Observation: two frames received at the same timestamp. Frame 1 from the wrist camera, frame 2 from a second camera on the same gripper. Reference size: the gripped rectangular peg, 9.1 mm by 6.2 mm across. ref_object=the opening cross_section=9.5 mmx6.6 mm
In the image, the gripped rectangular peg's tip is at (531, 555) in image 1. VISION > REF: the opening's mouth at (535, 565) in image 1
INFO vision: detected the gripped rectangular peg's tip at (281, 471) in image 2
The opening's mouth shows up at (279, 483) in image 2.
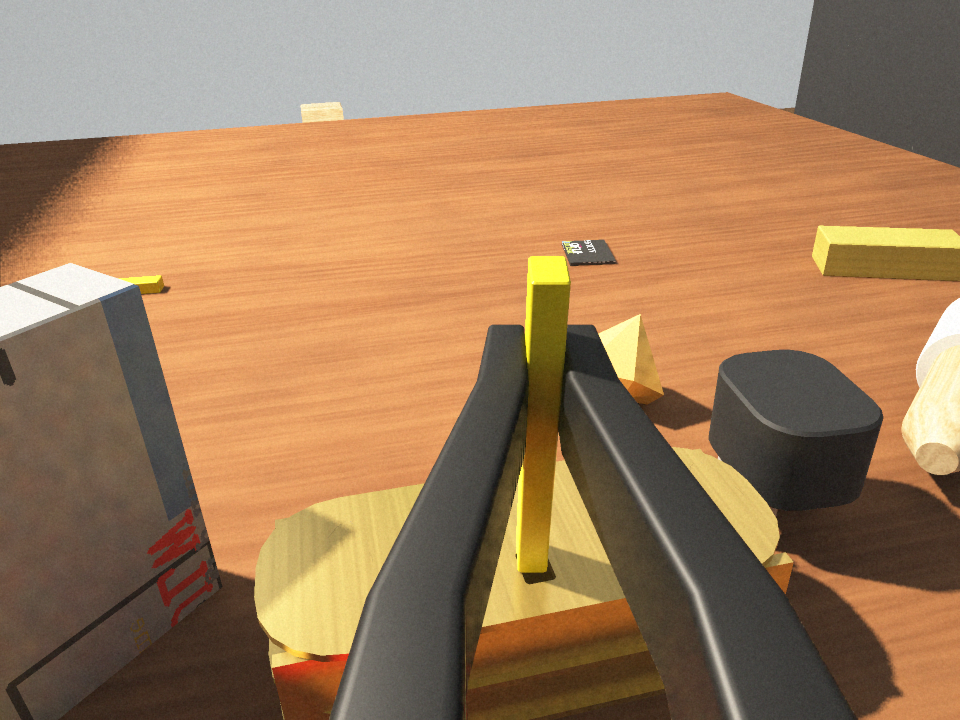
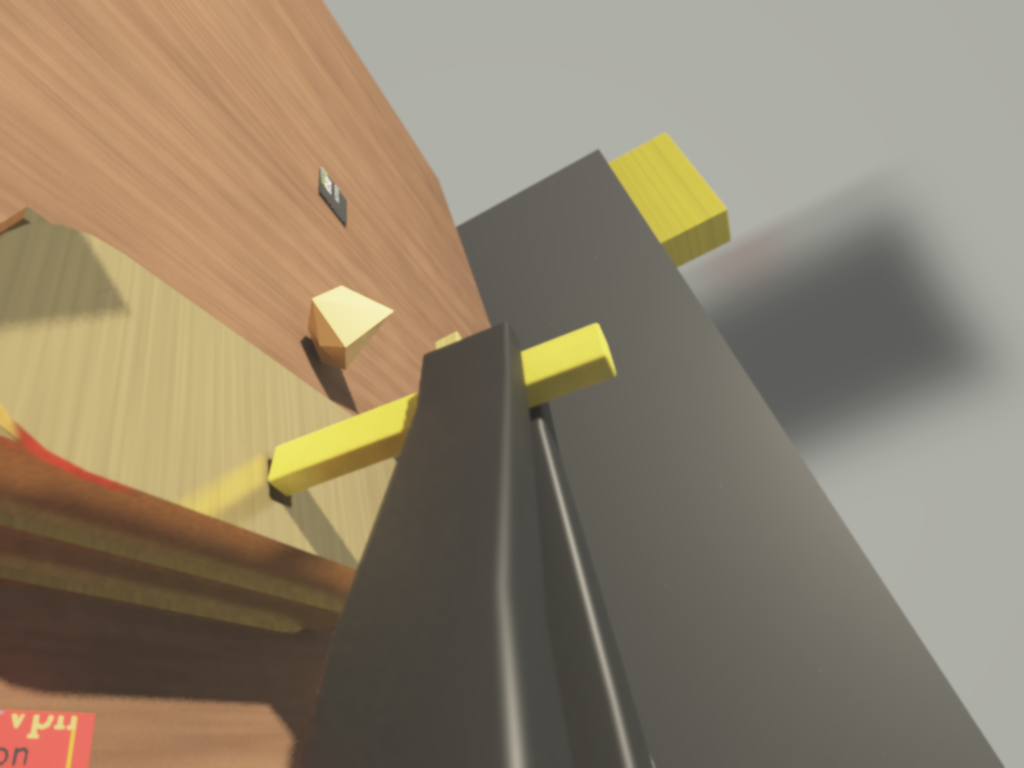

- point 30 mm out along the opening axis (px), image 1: (536, 451)
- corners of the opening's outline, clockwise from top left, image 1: (514, 552), (543, 547), (557, 579), (526, 585)
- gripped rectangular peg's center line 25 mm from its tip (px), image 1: (536, 471)
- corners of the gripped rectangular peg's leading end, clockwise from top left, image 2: (275, 445), (294, 462), (286, 497), (266, 481)
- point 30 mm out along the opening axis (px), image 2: (407, 419)
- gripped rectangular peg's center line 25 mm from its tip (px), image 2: (387, 431)
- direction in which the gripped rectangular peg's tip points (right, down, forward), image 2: [-0.91, 0.35, 0.23]
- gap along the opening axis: 0.7 mm
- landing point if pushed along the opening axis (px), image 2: (278, 472)
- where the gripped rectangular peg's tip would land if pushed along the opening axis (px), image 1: (531, 558)

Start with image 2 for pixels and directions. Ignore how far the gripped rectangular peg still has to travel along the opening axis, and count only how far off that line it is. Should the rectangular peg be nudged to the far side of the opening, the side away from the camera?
No

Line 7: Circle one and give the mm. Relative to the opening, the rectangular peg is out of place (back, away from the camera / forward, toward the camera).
Back, away from the camera, 1.2 mm

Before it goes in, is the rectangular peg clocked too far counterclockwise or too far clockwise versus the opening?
clockwise

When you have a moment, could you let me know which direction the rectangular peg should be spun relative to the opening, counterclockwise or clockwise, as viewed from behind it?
Counterclockwise

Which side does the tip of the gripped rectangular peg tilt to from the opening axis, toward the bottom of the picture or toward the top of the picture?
up

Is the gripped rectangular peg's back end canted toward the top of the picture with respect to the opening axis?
no

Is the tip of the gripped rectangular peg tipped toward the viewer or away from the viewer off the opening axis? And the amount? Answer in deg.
away, 4 degrees

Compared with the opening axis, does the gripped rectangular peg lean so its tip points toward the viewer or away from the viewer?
away

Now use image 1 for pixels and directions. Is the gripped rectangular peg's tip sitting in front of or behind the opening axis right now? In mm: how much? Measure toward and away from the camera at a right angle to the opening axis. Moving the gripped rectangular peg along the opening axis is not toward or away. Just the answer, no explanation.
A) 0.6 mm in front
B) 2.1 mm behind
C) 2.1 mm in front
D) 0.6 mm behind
B

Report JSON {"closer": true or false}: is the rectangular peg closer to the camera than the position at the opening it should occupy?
{"closer": false}
